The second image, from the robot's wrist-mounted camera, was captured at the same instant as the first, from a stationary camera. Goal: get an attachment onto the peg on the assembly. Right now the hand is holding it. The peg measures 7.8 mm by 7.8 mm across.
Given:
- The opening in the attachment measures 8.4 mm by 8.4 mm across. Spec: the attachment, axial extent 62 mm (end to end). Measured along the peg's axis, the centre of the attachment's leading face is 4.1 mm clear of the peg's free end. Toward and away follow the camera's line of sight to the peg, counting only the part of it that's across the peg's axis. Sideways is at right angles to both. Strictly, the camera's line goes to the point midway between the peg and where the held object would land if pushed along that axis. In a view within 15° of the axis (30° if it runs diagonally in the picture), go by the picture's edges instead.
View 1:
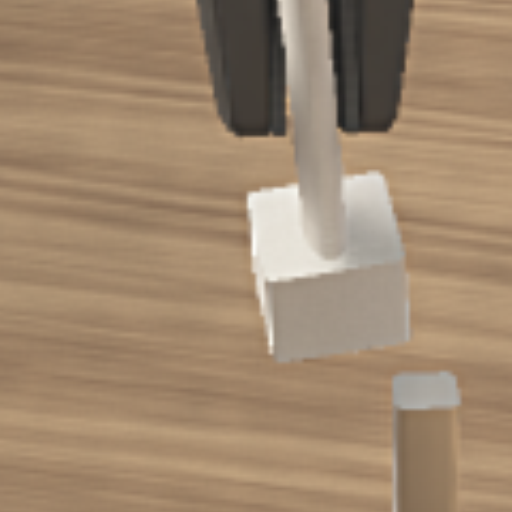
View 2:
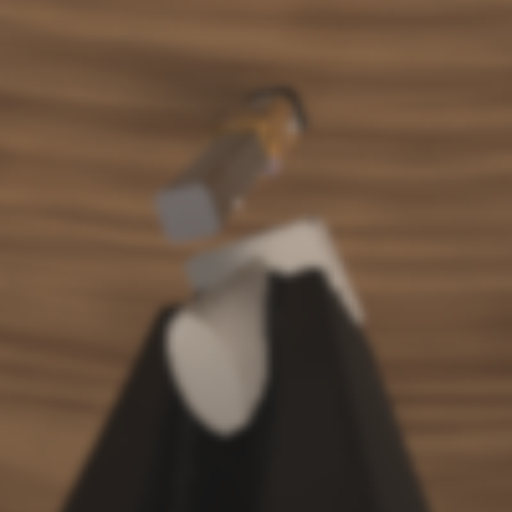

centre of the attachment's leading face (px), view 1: [332, 309]
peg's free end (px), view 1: [425, 390]
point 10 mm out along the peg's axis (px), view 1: [425, 320]
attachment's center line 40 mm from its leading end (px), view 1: [307, 49]
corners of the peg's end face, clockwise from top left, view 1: [390, 374], [454, 371], [461, 407], [396, 410]
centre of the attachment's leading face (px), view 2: [282, 288]
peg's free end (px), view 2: [187, 214]
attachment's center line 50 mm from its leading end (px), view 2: [226, 351]
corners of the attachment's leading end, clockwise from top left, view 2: [200, 251], [319, 213], [366, 323], [245, 362]
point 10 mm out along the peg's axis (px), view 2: [171, 231]
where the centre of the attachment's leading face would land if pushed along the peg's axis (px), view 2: [286, 280]
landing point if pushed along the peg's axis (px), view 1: [333, 337]

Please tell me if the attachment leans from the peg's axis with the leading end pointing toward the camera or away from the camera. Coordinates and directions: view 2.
away

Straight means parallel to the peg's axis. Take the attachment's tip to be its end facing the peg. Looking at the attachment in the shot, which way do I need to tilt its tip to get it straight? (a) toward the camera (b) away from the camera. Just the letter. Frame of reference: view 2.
a

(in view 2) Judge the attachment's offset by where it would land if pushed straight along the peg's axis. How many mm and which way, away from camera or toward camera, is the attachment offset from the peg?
1 mm away from the camera.

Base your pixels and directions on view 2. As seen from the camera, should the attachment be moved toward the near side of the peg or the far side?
near

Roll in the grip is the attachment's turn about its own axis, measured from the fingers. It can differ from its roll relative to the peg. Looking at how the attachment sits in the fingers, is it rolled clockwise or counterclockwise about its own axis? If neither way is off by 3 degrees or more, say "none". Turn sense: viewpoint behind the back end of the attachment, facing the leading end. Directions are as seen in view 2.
none
